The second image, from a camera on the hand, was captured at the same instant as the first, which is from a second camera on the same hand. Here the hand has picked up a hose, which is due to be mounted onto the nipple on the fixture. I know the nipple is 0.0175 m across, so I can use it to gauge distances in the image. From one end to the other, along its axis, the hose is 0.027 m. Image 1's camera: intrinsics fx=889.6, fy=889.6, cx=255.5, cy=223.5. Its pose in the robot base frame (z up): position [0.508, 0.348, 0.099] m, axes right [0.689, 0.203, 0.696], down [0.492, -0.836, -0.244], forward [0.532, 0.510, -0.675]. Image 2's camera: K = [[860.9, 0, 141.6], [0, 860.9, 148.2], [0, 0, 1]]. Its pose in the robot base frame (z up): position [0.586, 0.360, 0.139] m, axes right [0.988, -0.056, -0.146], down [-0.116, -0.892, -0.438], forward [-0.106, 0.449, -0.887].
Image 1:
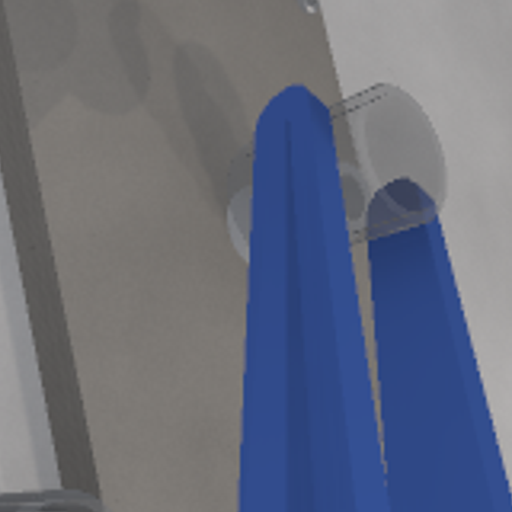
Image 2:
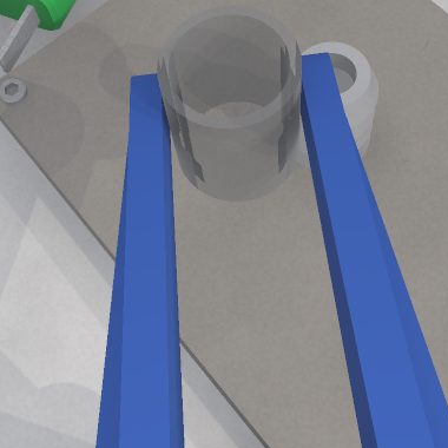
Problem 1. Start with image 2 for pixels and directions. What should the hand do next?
Shift the hose 17 mm right and 15 mm to the far side. Then slide it straight on.
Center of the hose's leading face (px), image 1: (273, 202)
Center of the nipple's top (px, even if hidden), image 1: (349, 196)
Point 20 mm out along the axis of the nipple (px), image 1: (440, 165)
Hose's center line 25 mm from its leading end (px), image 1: (394, 156)
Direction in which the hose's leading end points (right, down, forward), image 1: [-0.70, 0.25, 0.67]
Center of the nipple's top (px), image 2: (331, 73)
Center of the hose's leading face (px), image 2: (237, 146)
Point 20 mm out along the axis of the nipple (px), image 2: (338, 9)
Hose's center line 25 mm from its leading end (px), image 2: (229, 71)
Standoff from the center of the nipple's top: 1 mm
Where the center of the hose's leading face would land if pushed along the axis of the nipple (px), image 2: (237, 149)
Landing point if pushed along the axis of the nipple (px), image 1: (268, 204)
